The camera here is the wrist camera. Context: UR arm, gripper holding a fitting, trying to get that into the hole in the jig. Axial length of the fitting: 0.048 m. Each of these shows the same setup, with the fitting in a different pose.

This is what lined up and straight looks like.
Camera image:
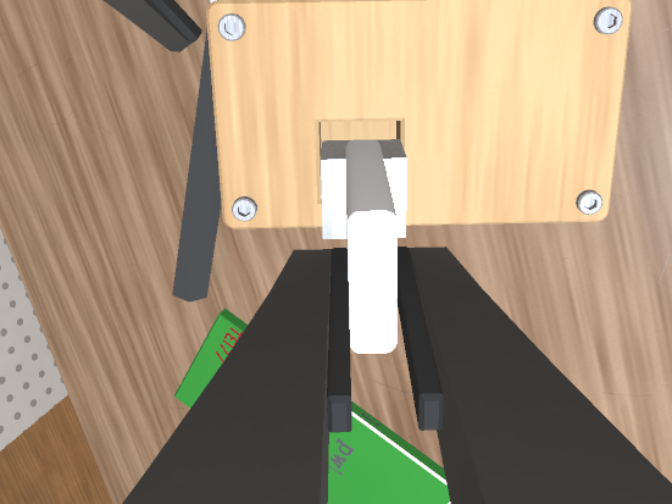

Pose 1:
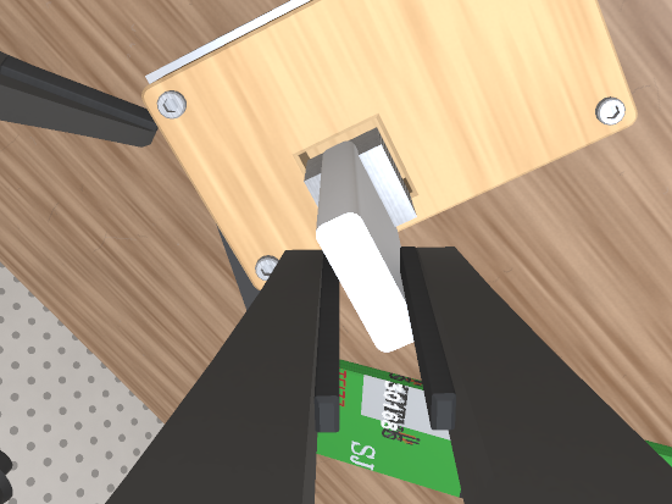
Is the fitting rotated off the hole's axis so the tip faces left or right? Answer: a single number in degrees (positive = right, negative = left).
0
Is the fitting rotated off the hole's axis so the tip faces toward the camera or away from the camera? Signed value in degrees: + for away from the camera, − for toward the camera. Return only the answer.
0
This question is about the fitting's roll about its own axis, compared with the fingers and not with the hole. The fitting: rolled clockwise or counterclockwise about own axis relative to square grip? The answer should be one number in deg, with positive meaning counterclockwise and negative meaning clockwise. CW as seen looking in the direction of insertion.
+25
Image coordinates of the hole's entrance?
(356, 175)
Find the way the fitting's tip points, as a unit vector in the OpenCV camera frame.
[-0.01, -0.29, 0.96]

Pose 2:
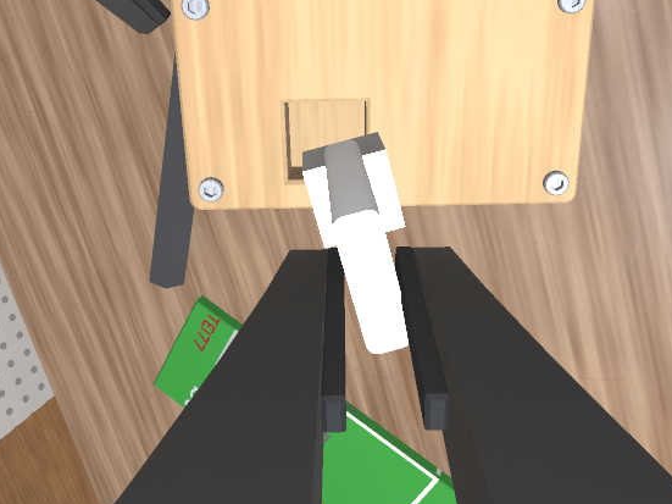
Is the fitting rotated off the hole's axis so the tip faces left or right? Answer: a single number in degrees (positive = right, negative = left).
-3
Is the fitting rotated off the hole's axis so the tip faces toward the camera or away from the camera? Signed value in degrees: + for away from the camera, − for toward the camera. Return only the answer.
0
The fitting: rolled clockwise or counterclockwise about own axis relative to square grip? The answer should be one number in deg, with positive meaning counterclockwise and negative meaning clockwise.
+14
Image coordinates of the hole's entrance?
(326, 142)
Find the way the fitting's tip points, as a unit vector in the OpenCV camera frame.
[-0.07, -0.29, 0.95]

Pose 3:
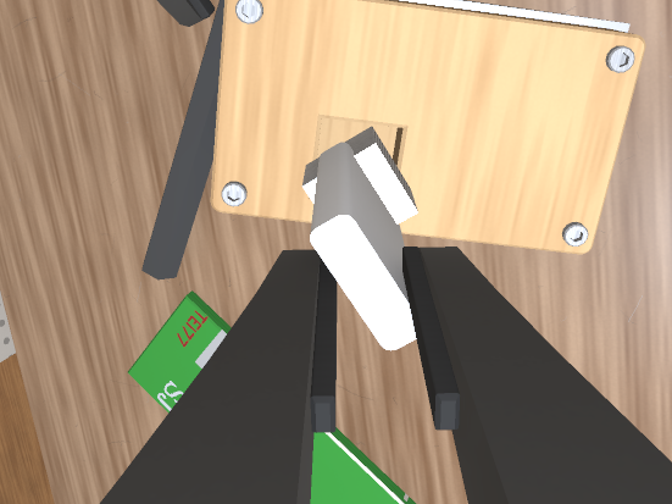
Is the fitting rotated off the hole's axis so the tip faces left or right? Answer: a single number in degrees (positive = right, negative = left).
0
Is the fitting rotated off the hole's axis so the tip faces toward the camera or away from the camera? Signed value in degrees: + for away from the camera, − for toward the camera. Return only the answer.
0
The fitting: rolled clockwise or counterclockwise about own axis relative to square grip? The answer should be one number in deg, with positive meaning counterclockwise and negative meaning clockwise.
+30
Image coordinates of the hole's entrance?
(357, 162)
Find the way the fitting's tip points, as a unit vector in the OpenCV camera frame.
[-0.01, -0.29, 0.96]

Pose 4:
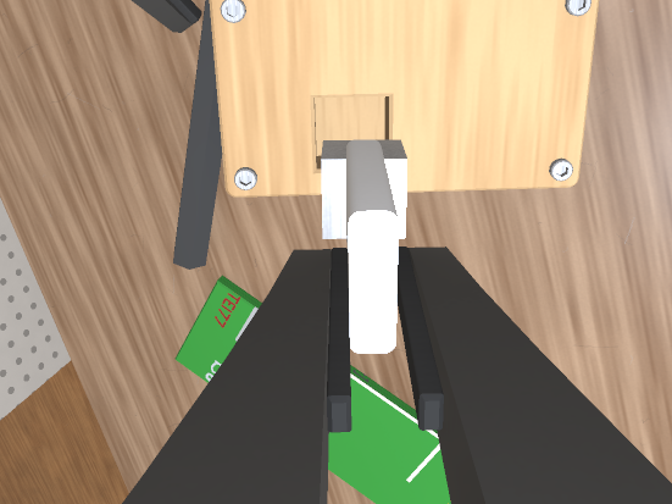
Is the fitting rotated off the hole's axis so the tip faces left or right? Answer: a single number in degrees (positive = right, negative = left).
+1
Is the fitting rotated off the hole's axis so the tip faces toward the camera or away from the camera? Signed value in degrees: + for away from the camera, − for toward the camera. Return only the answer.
+2
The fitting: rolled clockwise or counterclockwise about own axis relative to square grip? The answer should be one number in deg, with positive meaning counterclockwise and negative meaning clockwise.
-1
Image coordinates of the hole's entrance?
(352, 134)
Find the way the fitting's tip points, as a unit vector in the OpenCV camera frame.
[-0.01, -0.29, 0.96]

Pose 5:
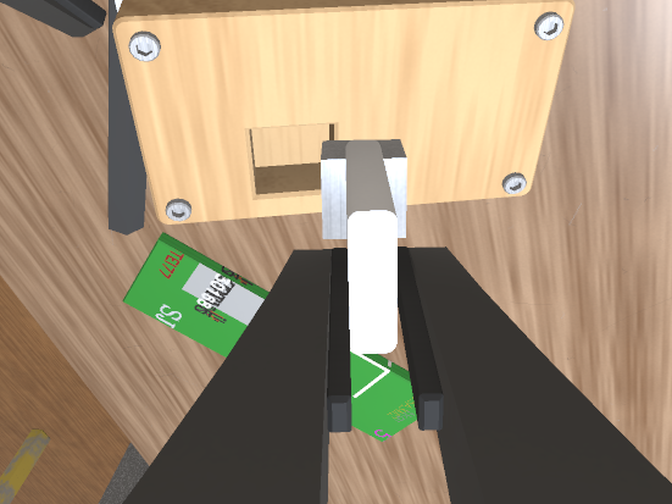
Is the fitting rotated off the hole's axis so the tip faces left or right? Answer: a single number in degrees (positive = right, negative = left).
+4
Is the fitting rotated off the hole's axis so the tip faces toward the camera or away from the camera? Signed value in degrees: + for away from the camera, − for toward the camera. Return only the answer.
+21
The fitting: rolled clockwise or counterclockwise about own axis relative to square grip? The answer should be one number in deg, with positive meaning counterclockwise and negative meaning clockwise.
0
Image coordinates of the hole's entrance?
(293, 162)
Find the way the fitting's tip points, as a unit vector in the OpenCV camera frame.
[-0.01, -0.29, 0.96]

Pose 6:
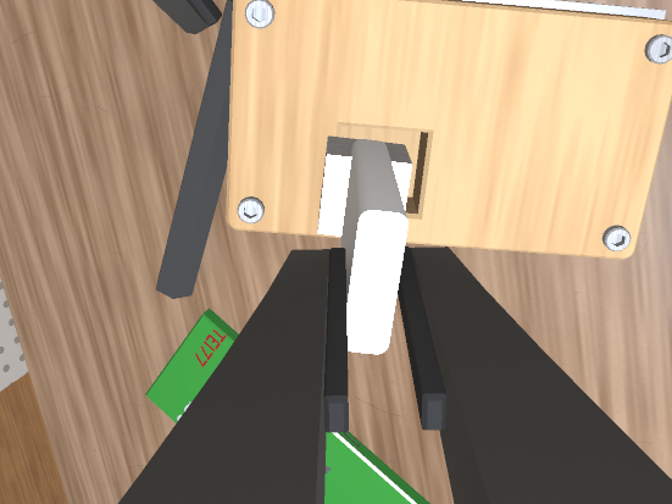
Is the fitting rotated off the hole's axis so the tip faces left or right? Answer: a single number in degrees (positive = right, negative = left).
0
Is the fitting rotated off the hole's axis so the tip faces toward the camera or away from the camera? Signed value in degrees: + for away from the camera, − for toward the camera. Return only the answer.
0
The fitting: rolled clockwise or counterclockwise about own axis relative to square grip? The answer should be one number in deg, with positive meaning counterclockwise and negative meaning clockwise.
-8
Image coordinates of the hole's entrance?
(380, 171)
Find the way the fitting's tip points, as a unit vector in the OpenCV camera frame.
[-0.02, -0.29, 0.96]

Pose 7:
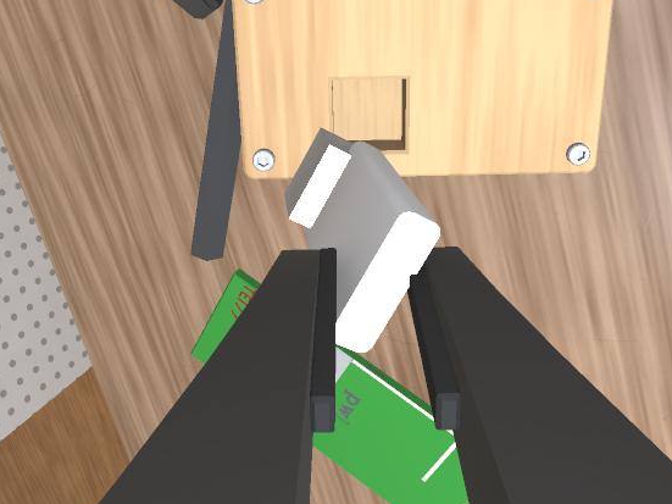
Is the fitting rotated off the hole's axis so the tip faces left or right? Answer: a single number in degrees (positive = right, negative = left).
-9
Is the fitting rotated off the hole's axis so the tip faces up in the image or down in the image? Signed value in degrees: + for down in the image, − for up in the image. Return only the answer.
0
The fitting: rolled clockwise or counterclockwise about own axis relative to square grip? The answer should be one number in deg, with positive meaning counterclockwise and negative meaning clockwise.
-30
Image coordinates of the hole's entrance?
(369, 116)
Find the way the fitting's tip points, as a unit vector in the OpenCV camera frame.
[-0.16, -0.29, 0.94]
